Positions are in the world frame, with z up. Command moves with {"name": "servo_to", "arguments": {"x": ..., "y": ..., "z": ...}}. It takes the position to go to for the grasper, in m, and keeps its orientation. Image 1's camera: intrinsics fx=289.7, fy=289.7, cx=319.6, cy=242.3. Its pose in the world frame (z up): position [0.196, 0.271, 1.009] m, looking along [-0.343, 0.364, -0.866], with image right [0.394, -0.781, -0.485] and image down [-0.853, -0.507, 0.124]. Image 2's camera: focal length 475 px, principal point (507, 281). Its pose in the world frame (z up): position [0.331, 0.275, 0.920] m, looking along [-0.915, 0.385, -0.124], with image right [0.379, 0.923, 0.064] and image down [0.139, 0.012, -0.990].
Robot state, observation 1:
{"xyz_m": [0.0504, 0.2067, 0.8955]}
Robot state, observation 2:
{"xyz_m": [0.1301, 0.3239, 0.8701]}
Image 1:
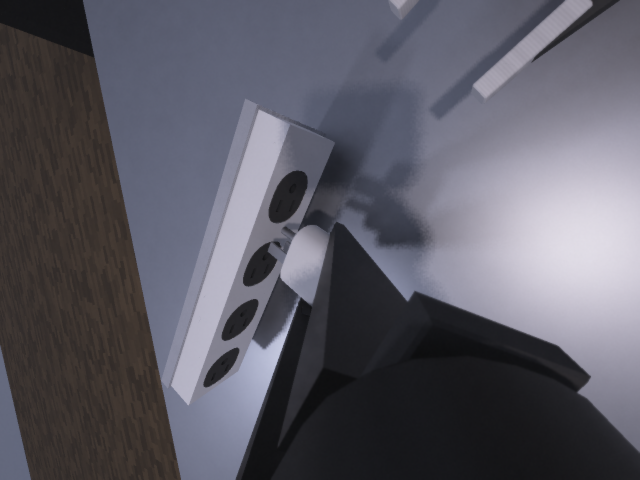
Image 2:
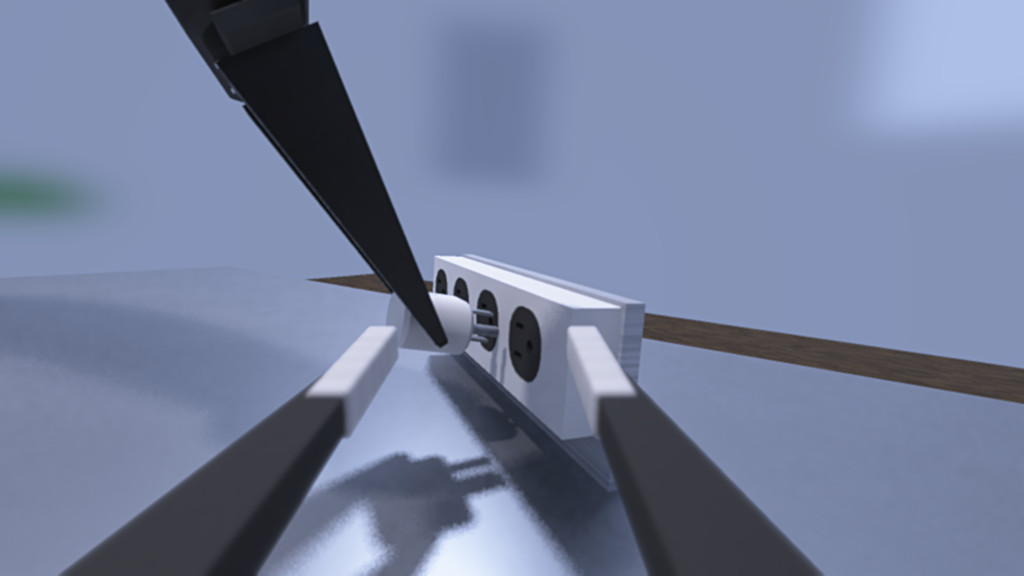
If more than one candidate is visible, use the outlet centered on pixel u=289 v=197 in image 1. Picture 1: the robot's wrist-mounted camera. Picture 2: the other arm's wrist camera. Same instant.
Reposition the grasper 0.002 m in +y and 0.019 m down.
{"name": "servo_to", "arguments": {"x": 0.1301, "y": 0.3259, "z": 0.8511}}
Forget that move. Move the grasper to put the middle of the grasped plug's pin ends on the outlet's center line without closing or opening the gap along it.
{"name": "servo_to", "arguments": {"x": 0.1543, "y": 0.3239, "z": 0.8696}}
